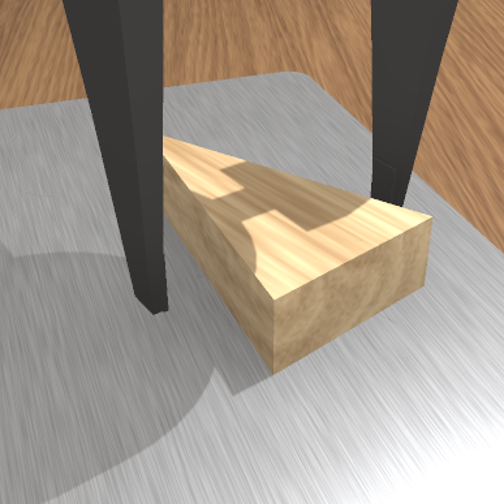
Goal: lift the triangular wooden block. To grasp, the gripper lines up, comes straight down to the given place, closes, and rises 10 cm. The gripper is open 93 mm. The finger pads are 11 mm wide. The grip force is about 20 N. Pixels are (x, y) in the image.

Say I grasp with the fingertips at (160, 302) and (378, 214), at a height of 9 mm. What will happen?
It's held firmly, and lifts cleanly.
